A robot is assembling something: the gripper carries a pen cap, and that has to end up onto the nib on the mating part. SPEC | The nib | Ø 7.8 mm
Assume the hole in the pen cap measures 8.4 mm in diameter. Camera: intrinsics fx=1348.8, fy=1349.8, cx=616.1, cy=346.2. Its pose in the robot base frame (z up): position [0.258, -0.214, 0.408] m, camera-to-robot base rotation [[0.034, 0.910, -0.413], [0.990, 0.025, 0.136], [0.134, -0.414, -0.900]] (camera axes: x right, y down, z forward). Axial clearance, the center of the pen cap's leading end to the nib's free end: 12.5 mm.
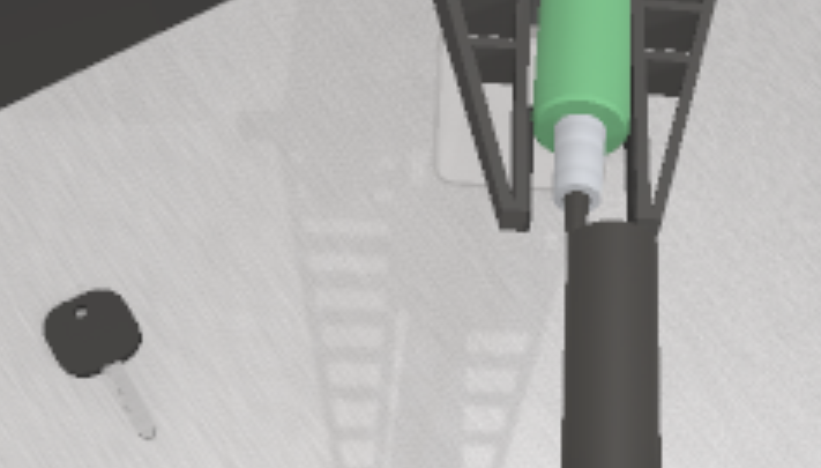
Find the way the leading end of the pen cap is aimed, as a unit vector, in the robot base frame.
[-1.00, 0.04, 0.00]

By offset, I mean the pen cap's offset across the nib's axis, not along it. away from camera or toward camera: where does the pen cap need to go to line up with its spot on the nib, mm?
away from camera, 19.3 mm

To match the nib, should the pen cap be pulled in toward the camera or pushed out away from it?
Pushed out

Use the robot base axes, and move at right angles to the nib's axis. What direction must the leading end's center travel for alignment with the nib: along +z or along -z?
-z

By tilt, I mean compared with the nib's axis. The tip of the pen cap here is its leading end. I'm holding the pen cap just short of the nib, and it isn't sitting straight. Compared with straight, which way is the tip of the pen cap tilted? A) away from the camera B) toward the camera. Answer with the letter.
B

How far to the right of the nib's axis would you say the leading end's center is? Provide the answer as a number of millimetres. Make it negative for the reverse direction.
4.9

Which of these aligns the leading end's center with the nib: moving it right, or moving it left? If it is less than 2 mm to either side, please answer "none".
Left

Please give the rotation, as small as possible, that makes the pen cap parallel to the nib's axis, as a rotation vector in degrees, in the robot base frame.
[0, -7, -2]
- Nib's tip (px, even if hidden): (574, 247)
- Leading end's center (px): (612, 241)
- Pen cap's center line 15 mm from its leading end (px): (610, 351)
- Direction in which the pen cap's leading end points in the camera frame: [0.01, -0.91, 0.41]
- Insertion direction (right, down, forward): [0.02, -0.86, 0.52]
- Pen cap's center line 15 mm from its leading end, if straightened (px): (609, 344)
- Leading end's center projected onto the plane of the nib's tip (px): (614, 162)
